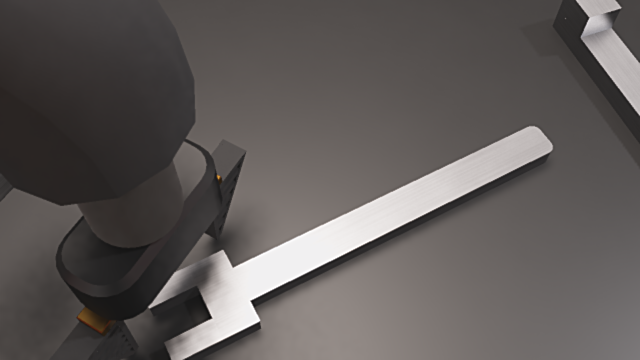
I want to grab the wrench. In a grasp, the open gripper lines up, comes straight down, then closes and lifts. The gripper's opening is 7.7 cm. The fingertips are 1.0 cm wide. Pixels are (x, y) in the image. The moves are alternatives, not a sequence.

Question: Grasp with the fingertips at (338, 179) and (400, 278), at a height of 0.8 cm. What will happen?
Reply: It's held firmly, and lifts cleanly.

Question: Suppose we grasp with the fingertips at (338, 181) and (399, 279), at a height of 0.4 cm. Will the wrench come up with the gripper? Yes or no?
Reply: Yes
